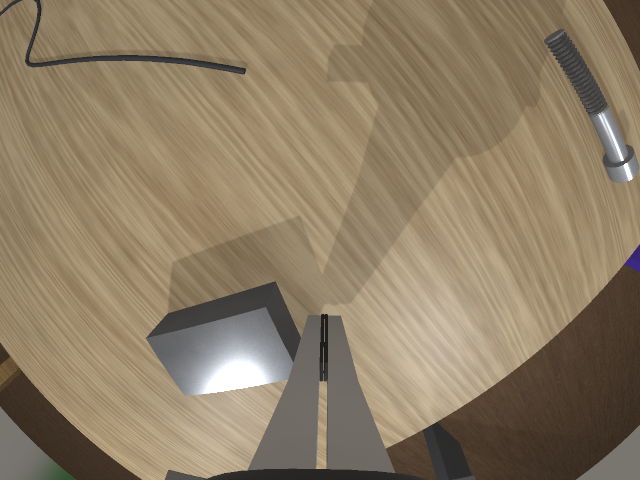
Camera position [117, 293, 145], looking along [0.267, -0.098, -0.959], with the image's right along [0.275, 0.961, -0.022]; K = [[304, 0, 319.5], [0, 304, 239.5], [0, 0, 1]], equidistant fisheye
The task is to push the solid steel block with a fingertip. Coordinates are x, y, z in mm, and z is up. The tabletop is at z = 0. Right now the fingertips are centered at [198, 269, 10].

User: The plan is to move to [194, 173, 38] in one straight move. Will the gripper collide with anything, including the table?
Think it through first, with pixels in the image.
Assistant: Path of the gripper's tip: [324, 323] to [148, 374]
Height above the table: 10 mm to 38 mm
After 6 mm, a finger hits the solid steel block at [291, 359].
Answer: Yes.
